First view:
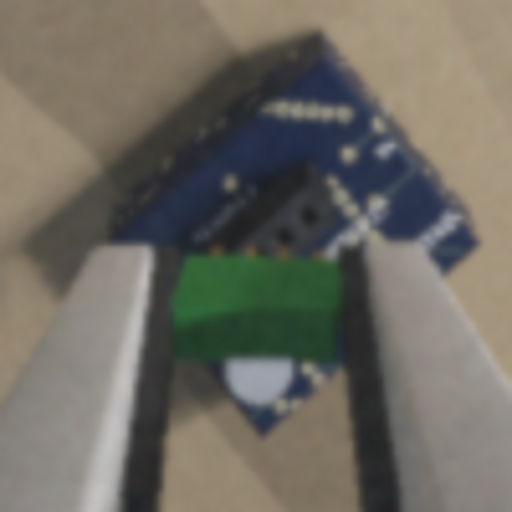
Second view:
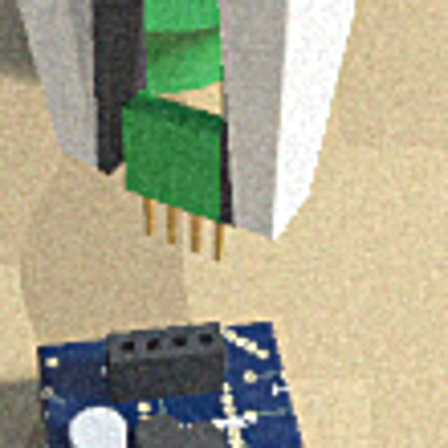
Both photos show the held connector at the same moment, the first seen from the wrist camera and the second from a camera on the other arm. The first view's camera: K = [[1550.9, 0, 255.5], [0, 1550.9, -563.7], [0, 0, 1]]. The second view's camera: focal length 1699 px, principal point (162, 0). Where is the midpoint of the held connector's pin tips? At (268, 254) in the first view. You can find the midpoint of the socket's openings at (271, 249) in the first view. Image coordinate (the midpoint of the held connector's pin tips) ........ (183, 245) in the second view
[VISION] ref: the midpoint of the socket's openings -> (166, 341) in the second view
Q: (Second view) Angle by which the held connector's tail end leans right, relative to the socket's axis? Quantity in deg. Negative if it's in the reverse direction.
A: -2

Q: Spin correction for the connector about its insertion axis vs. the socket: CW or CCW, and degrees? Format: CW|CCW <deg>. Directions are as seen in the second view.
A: CCW 39

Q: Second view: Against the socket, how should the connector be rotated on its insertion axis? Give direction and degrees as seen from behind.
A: Anticlockwise 39°

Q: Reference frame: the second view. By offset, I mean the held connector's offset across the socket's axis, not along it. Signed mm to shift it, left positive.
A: 2 mm

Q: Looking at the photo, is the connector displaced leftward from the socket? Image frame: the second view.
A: No

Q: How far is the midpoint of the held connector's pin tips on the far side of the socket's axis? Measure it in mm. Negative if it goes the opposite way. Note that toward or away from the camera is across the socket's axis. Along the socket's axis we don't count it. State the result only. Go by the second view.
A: +5

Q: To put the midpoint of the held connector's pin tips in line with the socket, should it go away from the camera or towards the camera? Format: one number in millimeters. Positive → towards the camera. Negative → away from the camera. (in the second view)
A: +5

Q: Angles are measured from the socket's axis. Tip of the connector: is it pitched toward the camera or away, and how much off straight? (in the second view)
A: Toward, 7°
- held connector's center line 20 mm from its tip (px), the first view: (254, 330)
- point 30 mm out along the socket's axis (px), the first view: (278, 391)
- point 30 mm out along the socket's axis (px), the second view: (169, 179)
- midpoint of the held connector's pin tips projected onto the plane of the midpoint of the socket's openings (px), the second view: (181, 315)
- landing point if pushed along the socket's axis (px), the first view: (265, 201)
